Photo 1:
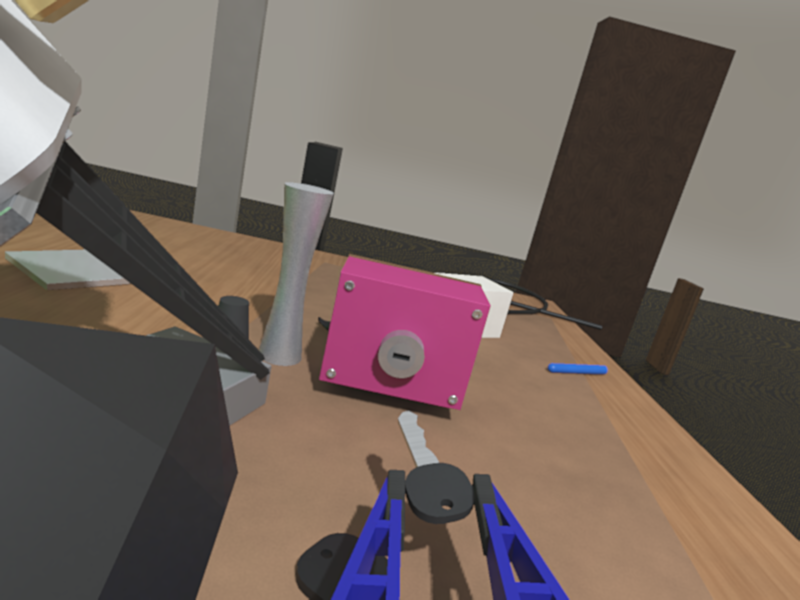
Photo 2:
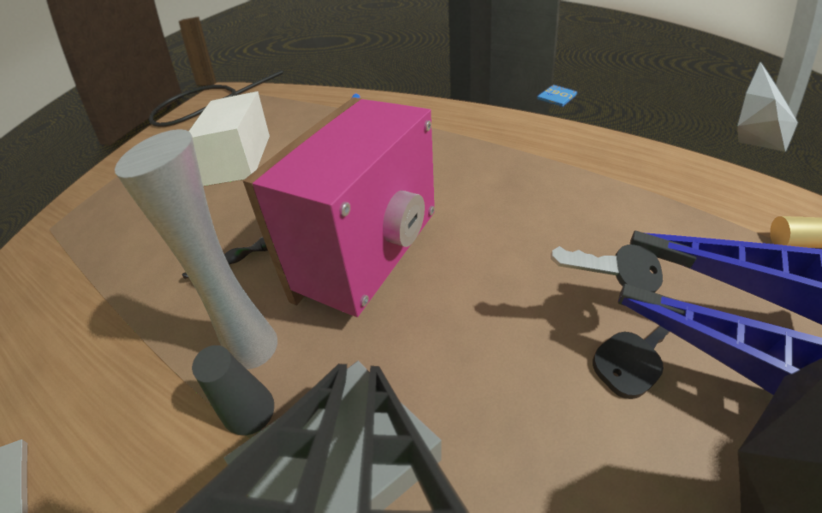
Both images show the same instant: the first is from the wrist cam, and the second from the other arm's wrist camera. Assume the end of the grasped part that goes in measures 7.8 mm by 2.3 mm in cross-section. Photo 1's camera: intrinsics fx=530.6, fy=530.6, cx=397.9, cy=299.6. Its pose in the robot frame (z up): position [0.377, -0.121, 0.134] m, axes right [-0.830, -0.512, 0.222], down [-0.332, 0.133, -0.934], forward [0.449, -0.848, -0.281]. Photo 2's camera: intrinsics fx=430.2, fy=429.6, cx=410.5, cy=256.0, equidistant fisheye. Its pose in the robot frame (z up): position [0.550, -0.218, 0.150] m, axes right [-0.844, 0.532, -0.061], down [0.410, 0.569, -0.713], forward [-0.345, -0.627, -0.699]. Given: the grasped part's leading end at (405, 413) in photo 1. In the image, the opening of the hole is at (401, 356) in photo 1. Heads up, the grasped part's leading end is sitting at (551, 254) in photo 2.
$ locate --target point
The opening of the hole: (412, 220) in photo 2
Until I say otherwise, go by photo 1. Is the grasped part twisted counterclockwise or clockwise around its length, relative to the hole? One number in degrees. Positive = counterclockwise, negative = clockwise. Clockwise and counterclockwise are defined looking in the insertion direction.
+10
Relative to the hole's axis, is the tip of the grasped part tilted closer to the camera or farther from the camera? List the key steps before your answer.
Tip at (405, 413)
30 mm back along its center line: (431, 472)
If it were straight, that would be at (404, 458)
The difference has a component of 16.6 px farther from the camera
At about 2.64 px/mm, that's 16.6 / 2.64 = 6.3 mm
Its tail end leans asin(6.3 / 30) = 12° that way, so its tip points closer to the camera
So: Closer
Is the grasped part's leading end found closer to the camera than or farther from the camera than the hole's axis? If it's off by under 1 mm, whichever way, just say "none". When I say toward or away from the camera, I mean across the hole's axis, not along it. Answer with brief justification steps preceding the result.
Photo 1: tip at (405, 413), hole at (401, 356)
Photo 2: tip at (551, 254), hole at (412, 220)
Let g be the gap along the axis, d the offset away from photo 1's camera, and s the offset to the right in photo 1
s ≈ 2.5 mm
In photo 1 it looks 21.5 mm out along the axis: 0.38 g + 0.92 d - 0.01 s = 21.5
In photo 2 it looks 53.7 mm out along the axis: 0.92 g + 0.32 d + 0.22 s = 53.7
Solving: g = 58.0 mm, d = -0.5 mm
So: none
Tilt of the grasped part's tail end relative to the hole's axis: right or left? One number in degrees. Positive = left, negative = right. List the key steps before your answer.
Tip at (405, 413)
30 mm back along its center line: (431, 472)
If it were straight, that would be at (404, 458)
The difference has a component of 26.9 px right
At about 3.03 px/mm, that's 26.9 / 3.03 = 8.9 mm
Its tail end leans asin(8.9 / 30) = 17° that way, so its tip points left
So: -17
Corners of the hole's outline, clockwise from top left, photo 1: (393, 352), (410, 356), (409, 361), (392, 357)
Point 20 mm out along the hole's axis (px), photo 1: (400, 374)
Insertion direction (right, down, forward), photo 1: [0.02, -0.28, 0.96]
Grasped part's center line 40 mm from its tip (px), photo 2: (642, 270)
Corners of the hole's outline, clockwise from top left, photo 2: (417, 212), (417, 217), (408, 229), (407, 224)
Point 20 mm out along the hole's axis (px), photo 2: (457, 233)
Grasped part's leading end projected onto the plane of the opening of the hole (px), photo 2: (415, 215)
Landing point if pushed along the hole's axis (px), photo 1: (406, 355)
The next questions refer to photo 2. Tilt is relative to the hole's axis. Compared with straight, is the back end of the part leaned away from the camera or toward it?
Away from the camera
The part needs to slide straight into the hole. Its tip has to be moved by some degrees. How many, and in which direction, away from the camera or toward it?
20 degrees, away from the camera.
